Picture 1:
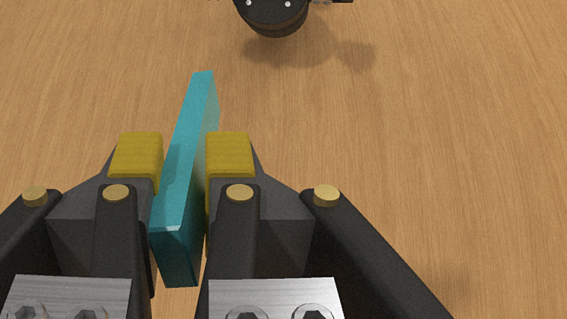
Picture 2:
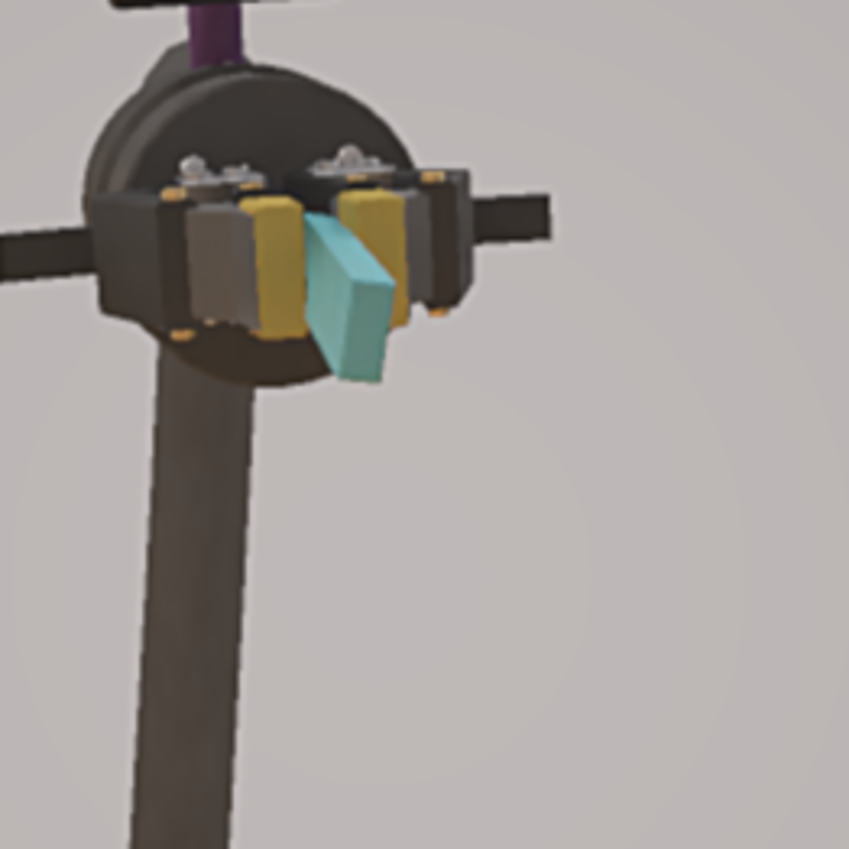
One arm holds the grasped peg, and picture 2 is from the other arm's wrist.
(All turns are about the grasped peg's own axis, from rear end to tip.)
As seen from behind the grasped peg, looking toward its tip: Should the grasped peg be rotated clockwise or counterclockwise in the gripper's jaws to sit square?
Clockwise

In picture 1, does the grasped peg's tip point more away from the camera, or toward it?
Away
